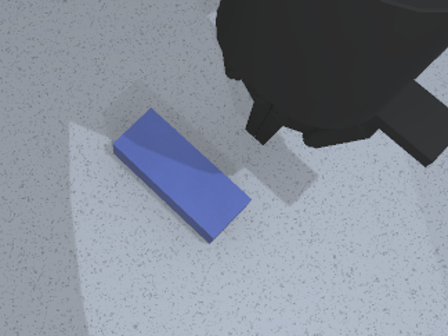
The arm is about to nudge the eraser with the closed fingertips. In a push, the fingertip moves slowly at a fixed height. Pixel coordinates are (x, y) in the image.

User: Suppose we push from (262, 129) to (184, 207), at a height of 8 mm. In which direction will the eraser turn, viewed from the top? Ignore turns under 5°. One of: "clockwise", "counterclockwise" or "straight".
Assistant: clockwise
